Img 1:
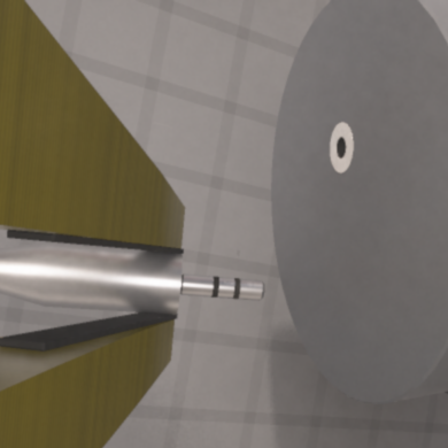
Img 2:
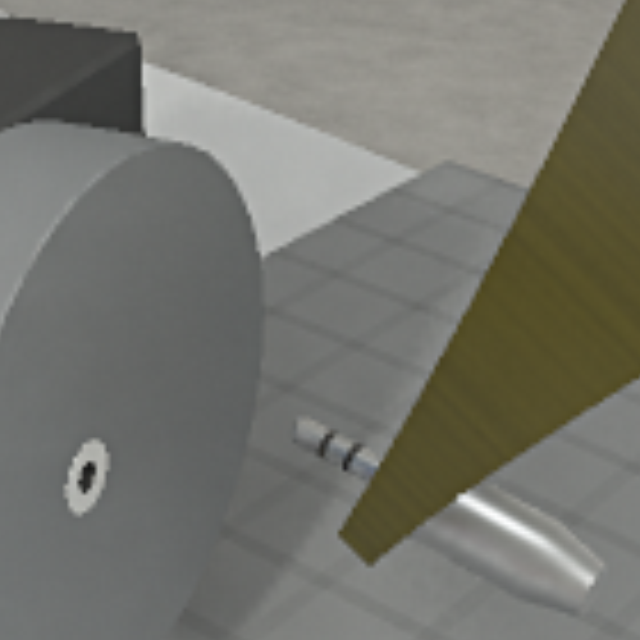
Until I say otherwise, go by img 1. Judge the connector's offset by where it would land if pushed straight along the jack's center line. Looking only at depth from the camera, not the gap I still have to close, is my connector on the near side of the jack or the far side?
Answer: It's on the far side.
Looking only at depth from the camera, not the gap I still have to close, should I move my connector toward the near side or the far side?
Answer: Toward the near side.
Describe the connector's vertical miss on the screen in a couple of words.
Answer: Too far down
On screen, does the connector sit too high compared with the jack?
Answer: No
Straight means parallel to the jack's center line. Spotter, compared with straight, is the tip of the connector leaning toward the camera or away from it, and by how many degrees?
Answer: Toward the camera, 8.8°
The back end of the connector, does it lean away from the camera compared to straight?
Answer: Yes
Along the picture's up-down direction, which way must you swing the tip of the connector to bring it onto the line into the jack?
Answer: Upward
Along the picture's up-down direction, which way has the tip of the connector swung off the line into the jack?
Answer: Downward
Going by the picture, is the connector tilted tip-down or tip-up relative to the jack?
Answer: tip-down
